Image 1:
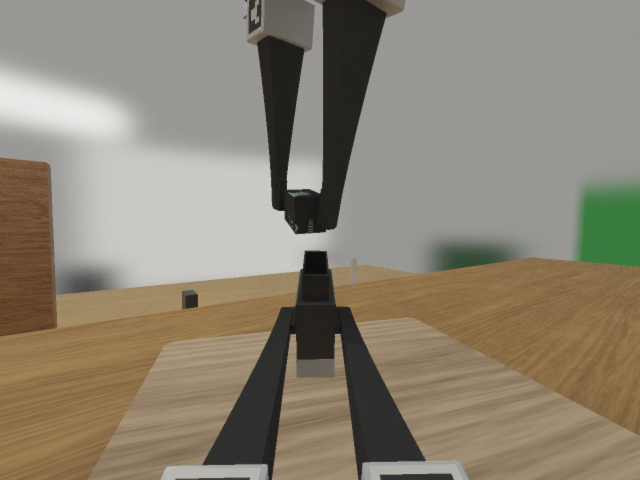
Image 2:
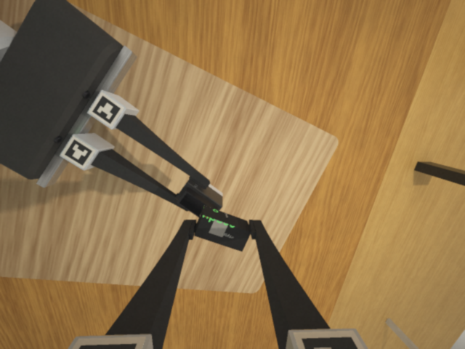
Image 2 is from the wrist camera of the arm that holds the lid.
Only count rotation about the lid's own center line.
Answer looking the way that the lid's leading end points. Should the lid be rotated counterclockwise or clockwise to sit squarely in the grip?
Counterclockwise
